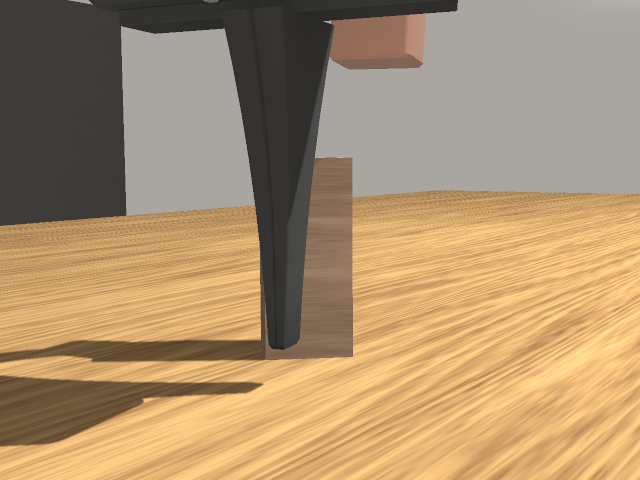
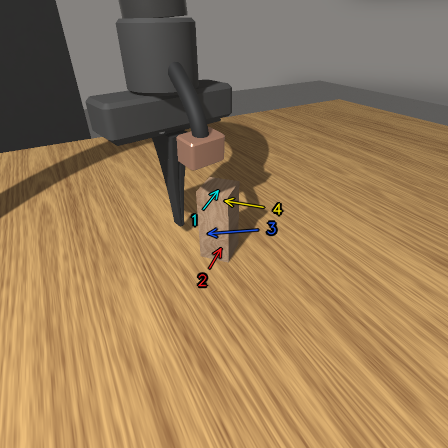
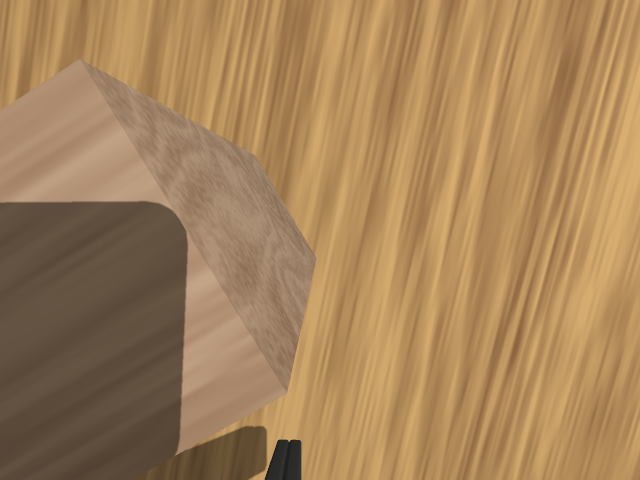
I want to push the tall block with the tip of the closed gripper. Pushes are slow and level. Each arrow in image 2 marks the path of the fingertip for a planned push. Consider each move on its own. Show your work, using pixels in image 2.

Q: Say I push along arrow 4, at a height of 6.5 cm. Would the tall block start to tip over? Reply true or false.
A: Center of mass: (219, 220)
Path: (263, 207) to (225, 201)
The push is 6.5 cm up, and the edge of the base is 1.6 cm past the center of mass.
Tipping takes table friction over about 0.2, and most tables have more.
Answer: true

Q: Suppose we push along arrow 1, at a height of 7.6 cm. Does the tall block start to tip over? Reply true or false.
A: Center of mass: (219, 220)
Path: (203, 209) to (218, 190)
The push is 7.6 cm up, and the edge of the base is 1.8 cm past the center of mass.
Tipping takes table friction over about 0.2, and most tables have more.
Answer: true
